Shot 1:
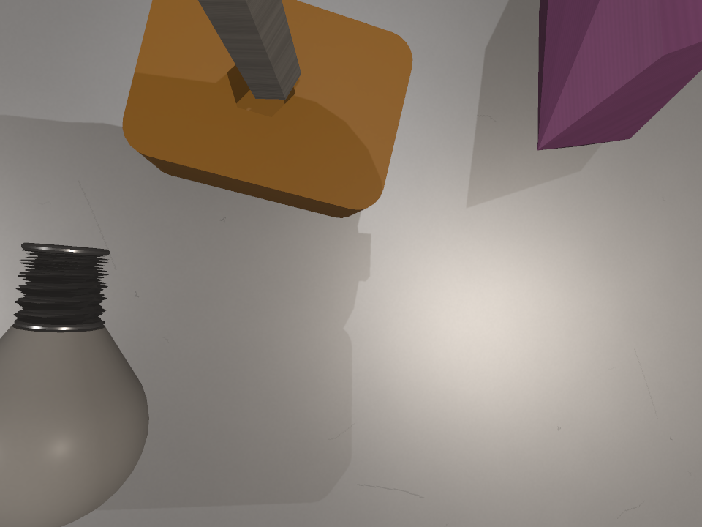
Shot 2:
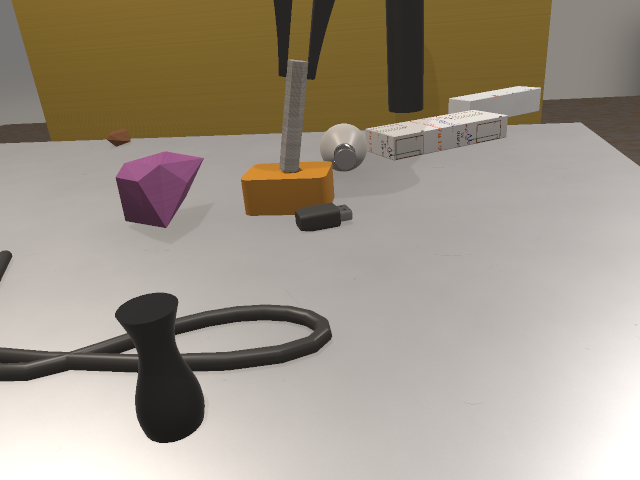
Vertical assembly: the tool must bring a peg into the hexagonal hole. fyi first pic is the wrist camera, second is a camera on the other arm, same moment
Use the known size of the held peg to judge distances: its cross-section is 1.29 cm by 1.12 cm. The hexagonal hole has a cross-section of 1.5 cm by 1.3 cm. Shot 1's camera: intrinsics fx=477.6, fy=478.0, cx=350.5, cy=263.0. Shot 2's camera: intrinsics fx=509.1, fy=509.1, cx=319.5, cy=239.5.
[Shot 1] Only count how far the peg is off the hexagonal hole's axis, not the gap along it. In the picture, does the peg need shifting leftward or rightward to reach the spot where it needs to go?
It needs shifting leftward.

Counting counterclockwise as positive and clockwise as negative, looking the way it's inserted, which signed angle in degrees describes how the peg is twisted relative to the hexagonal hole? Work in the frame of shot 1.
12°

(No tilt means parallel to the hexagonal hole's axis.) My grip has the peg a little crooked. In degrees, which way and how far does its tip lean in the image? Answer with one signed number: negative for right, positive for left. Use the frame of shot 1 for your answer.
-10°

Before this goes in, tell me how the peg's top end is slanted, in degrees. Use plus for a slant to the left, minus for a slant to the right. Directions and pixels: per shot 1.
+10°

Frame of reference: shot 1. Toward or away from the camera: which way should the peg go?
Toward the camera

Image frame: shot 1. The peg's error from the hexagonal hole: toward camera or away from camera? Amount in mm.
Away from camera, 2 mm.

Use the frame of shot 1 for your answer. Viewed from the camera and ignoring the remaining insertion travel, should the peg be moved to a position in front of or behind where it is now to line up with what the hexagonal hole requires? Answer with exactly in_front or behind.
in_front
